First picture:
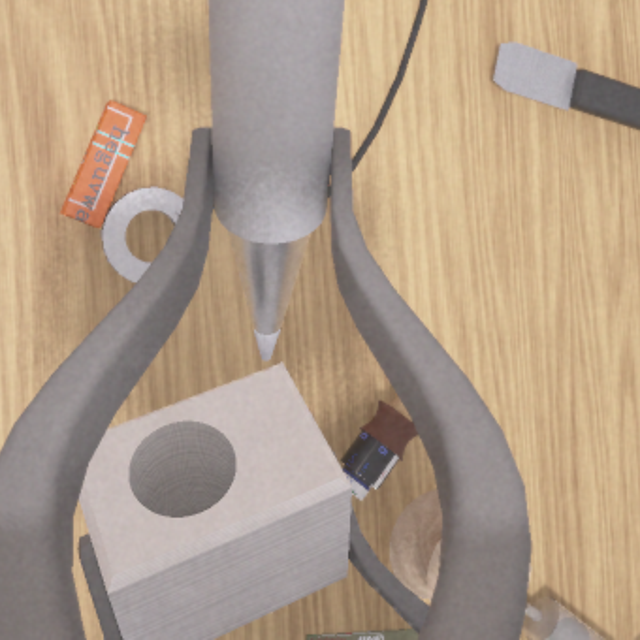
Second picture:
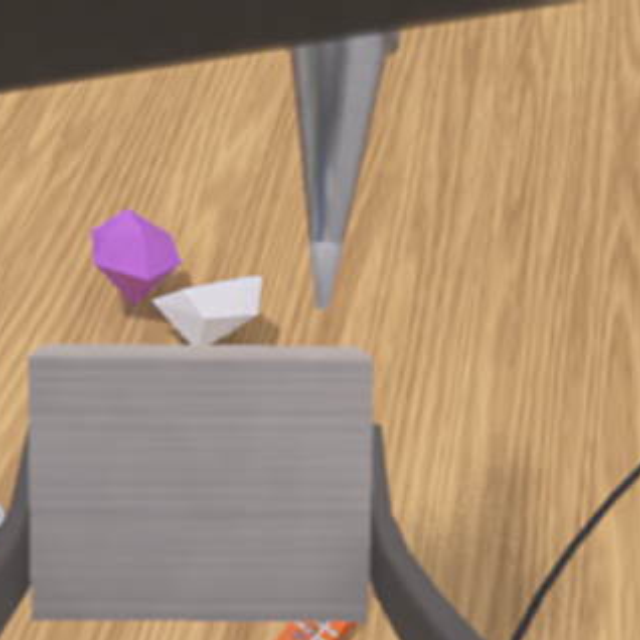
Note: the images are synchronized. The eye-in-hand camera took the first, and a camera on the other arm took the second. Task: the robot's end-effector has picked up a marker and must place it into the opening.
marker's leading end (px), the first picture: [266, 357]
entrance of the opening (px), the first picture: [182, 467]
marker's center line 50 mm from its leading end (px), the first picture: [271, 159]
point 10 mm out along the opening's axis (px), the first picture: [177, 436]
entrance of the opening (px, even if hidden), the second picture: [180, 349]
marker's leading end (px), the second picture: [322, 309]
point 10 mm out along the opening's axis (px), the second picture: [180, 281]
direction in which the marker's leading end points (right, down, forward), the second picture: [-0.06, 0.99, 0.11]
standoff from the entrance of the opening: 7.1 mm
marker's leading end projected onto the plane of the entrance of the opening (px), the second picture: [321, 354]
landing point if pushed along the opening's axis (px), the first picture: [267, 379]
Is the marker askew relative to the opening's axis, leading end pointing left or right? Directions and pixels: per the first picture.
left
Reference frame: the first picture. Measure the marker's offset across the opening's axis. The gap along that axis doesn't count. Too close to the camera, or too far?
Too far.
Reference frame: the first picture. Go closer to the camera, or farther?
Closer.
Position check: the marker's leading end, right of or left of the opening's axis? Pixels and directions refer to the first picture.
right
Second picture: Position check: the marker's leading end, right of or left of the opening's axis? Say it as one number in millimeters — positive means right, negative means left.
+21.8
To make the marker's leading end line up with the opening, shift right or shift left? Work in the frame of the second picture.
left
